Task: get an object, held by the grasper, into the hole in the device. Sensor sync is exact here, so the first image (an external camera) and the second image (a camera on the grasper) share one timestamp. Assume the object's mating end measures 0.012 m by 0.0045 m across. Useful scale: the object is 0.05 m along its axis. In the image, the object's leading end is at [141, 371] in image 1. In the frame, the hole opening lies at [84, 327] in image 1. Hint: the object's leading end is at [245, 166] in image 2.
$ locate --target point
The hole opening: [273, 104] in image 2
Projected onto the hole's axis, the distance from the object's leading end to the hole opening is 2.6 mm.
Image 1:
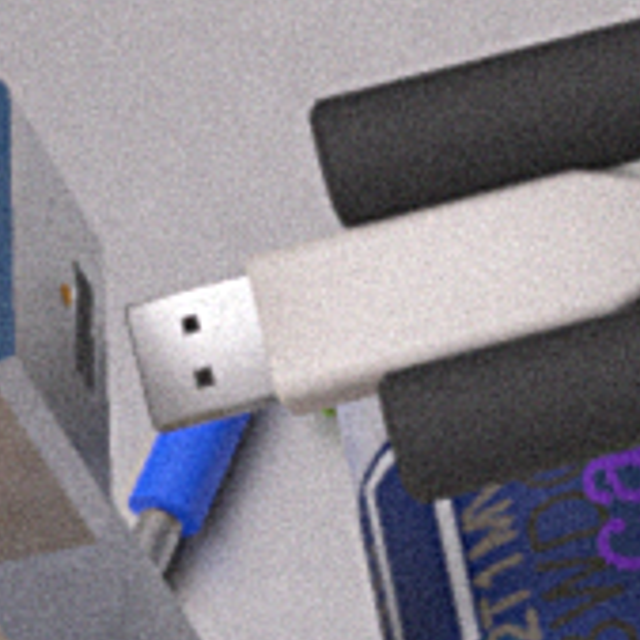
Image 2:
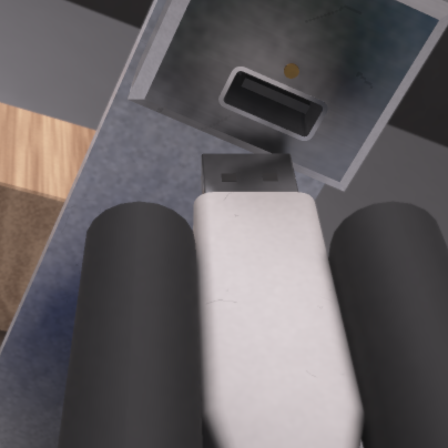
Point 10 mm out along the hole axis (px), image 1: [189, 305]
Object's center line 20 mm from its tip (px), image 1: [350, 316]
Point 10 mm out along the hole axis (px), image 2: [275, 138]
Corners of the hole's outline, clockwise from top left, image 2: [238, 69], [324, 106], [306, 138], [221, 101]
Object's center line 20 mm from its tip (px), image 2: [258, 265]
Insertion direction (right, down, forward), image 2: [0.08, -0.44, 0.90]
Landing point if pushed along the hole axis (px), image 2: [245, 157]
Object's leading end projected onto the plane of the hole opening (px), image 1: [115, 376]

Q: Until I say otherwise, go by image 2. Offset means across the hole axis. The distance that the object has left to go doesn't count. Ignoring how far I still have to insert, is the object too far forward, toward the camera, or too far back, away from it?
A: It's too far back.

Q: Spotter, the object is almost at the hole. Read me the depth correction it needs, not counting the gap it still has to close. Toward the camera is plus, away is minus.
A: +8 mm

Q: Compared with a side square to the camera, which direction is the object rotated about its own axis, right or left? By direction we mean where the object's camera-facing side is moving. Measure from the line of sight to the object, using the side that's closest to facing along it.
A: Right

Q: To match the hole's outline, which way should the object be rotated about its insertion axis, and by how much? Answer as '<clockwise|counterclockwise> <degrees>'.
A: clockwise 23

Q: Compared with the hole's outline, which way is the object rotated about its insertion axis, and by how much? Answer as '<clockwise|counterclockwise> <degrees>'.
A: counterclockwise 23

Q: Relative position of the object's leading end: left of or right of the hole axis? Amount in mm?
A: 4 mm left

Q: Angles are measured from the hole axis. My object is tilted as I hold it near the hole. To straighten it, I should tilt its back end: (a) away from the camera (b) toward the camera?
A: b

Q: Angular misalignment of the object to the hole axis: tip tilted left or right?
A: Left
